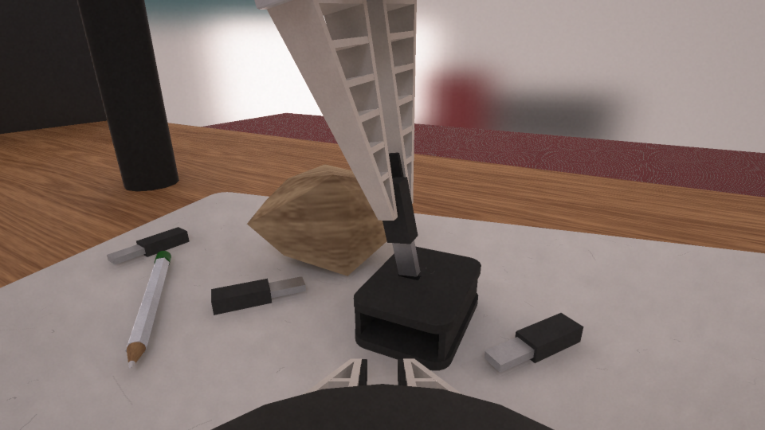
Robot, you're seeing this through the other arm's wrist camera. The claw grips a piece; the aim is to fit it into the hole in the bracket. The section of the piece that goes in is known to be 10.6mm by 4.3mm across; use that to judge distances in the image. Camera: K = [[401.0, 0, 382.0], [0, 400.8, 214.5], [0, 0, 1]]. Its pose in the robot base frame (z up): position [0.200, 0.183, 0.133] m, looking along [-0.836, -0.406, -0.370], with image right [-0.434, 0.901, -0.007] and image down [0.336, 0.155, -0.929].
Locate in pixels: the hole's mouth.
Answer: [409, 275]

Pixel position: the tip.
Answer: [409, 273]

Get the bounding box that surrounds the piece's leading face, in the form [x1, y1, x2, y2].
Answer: [399, 270, 419, 276]

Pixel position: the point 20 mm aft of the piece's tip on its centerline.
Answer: [402, 239]

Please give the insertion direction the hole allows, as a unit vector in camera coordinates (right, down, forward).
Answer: [0.01, 0.93, 0.37]

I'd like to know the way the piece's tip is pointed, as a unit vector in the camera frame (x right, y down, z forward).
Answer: [0.20, 0.91, 0.36]

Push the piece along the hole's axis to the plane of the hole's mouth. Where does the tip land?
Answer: [409, 275]

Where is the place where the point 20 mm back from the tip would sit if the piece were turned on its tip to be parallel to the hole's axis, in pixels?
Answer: [410, 239]

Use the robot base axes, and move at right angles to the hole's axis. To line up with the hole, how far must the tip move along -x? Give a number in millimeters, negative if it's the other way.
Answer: 0

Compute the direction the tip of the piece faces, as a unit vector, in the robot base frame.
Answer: [-0.08, 0.17, -0.98]

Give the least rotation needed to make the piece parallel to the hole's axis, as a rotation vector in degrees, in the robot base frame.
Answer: [-10, -4, 0]

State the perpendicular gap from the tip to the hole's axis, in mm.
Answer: 0

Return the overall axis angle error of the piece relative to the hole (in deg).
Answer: 11
